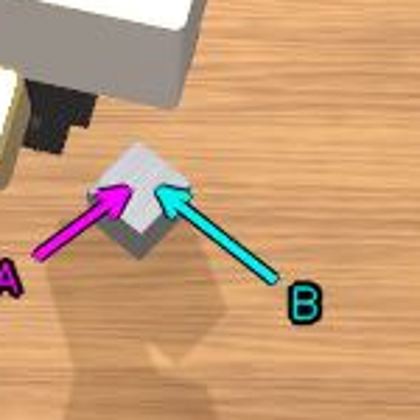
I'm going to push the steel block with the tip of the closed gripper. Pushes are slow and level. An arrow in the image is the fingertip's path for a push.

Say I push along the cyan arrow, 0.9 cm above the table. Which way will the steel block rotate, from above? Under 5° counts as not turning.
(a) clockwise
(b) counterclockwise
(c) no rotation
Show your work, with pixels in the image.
The push goes from (273, 278) to (161, 191).
In the image, it goes mostly left.
The center of mass is at (138, 201).
The push's line passes above the center of mass.
Pushing left, above the center of mass, turns it counterclockwise.
Answer: b
